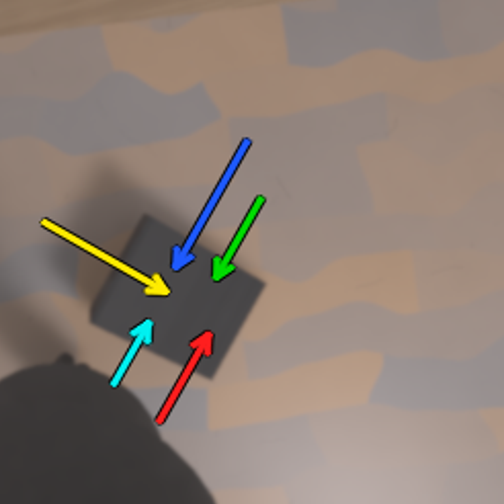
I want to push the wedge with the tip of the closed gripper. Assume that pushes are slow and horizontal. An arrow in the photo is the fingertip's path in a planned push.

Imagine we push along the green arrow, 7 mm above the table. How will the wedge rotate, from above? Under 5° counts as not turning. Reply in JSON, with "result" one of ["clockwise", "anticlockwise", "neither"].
{"result": "clockwise"}
